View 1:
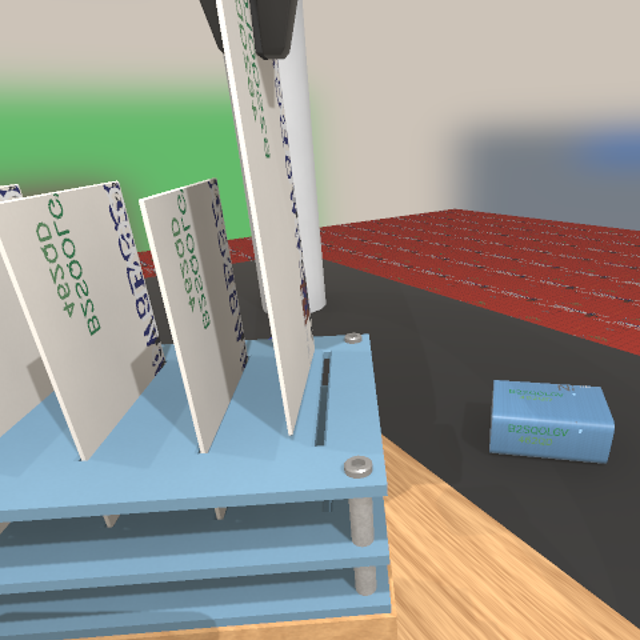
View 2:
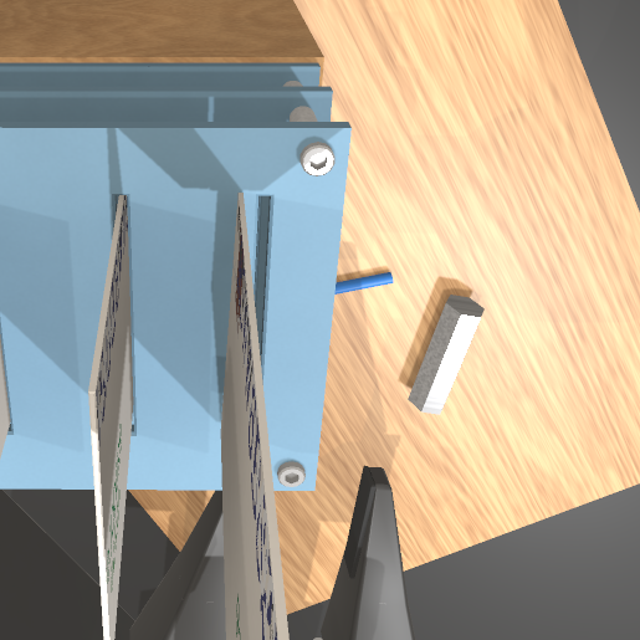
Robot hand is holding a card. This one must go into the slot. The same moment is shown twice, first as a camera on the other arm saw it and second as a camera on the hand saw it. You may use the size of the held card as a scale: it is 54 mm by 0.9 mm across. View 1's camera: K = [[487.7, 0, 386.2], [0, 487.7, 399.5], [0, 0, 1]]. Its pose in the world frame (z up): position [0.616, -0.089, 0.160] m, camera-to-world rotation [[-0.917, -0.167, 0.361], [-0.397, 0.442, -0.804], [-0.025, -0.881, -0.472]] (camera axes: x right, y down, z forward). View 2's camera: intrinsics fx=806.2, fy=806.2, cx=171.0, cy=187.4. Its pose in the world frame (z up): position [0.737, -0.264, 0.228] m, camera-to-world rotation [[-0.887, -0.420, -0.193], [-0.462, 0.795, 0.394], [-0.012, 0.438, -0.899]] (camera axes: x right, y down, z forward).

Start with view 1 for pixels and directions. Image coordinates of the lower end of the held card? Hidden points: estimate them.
(304, 384)
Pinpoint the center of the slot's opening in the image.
(323, 389)
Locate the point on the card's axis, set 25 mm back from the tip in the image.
(291, 294)
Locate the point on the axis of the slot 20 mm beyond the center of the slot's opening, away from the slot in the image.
(316, 318)
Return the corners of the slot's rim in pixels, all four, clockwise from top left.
(323, 351), (330, 350), (323, 443), (314, 444)
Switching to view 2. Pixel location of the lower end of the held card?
(231, 320)
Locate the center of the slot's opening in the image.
(258, 324)
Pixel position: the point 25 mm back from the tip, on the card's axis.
(235, 407)
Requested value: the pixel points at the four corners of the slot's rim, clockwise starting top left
(258, 198), (271, 198), (257, 433), (247, 433)
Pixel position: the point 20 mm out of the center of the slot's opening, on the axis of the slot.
(268, 394)
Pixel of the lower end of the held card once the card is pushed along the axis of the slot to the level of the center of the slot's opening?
(230, 317)
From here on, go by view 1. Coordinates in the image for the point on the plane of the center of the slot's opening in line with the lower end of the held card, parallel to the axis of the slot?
(304, 387)
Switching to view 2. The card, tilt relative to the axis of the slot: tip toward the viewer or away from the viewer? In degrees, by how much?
2° away
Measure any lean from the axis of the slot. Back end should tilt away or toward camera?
away
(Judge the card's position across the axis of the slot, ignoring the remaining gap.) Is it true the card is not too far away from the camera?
Yes
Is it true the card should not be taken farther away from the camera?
No
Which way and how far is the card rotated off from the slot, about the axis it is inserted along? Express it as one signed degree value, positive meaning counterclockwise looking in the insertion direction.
-2°
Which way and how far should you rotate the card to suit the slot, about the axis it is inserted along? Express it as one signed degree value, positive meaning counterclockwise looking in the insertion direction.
+2°
